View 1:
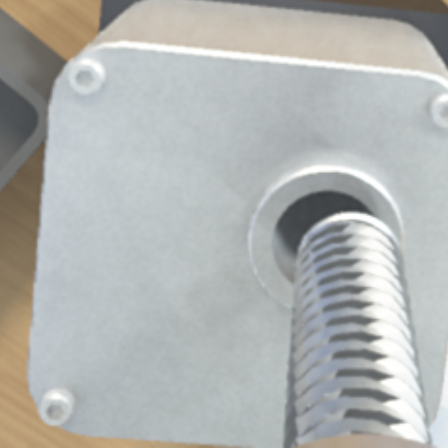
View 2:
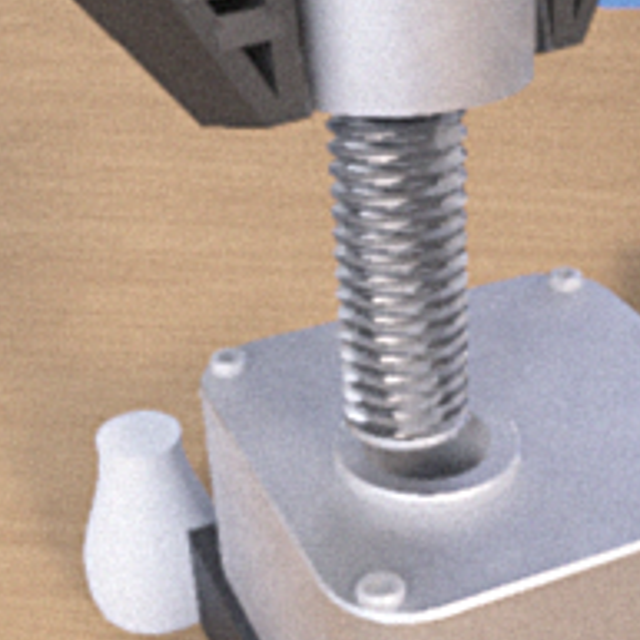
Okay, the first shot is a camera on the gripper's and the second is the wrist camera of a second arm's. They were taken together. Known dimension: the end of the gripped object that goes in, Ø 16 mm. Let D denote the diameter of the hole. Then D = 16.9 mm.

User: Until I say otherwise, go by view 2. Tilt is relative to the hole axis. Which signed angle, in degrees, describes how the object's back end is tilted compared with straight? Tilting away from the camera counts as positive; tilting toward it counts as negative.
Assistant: +5°
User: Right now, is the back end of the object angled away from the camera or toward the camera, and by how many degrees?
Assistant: Away from the camera, 5 degrees
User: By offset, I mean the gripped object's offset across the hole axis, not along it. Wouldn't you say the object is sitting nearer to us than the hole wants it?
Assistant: Yes
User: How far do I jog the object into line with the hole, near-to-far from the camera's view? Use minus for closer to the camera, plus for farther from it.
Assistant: +1.9 mm
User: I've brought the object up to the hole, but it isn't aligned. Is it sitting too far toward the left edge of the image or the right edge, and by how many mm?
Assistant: The left edge, 2.6 mm
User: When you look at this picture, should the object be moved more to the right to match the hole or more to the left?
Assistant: right
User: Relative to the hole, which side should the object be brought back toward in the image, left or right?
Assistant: Right
